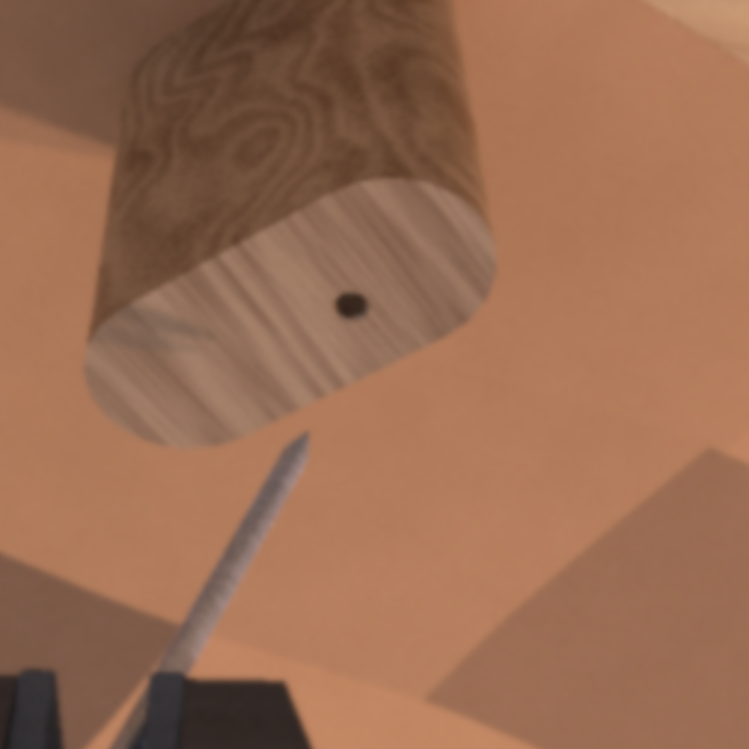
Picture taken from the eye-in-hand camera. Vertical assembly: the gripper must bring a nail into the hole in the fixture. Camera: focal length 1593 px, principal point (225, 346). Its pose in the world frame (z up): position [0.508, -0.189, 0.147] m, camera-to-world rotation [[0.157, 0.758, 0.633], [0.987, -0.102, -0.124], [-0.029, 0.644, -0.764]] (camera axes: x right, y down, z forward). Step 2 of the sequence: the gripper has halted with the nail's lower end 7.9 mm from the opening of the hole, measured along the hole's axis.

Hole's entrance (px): (350, 307)
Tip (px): (308, 432)
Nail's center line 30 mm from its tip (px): (162, 687)
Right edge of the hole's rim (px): (366, 306)
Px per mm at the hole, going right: 12.1
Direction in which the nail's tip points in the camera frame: [0.37, -0.53, 0.76]
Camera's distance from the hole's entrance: 13.2 cm
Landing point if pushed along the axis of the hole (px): (307, 368)
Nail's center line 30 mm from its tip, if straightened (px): (312, 737)
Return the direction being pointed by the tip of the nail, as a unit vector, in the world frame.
[0.14, 0.32, -0.94]
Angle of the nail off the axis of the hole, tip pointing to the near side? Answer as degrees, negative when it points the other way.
-7
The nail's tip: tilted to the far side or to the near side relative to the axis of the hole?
Far side
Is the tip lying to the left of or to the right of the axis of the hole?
Left
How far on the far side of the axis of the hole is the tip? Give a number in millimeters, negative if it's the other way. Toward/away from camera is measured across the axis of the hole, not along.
6.6
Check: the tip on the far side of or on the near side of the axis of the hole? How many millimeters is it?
Far side, 6.6 mm
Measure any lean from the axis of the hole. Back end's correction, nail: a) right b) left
a
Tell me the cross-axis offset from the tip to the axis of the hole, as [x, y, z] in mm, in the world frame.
[-6.2, 4.4, 0.0]
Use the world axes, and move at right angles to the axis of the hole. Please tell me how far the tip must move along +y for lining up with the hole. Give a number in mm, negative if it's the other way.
4.4
